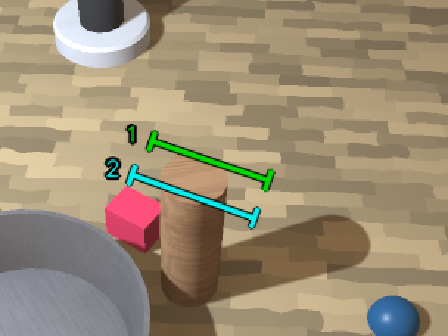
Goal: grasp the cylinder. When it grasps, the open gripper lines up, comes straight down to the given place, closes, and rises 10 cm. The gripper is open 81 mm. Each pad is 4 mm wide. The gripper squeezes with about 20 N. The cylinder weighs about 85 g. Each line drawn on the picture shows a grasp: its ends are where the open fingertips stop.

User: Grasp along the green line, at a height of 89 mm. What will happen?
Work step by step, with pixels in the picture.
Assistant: Open fingertips: [152, 141] and [268, 180]
Way in: clear.
Between the pads: nothing. They close 13 mm to the side of it.
Answer: The fingers miss it, and close on air.
